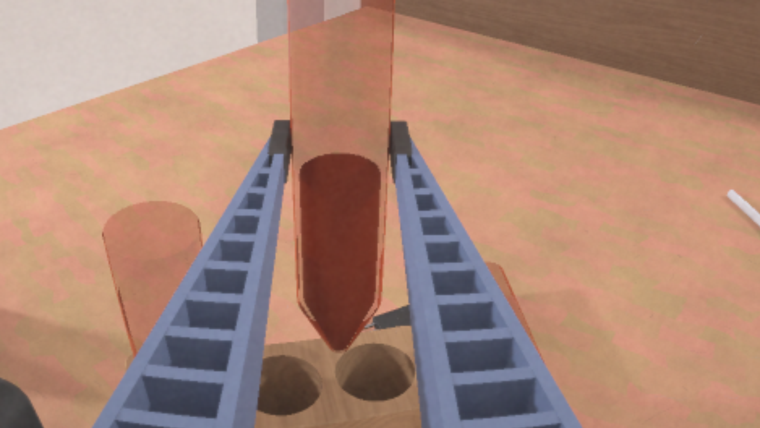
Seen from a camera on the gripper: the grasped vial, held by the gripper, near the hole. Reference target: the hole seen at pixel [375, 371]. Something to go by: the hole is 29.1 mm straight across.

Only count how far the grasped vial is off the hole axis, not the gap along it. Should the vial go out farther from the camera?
No
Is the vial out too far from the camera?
Yes
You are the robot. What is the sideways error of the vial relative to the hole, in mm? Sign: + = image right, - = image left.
-13.4 mm
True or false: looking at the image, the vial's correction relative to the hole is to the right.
True
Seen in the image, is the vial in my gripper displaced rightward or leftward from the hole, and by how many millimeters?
Leftward, 13.4 mm
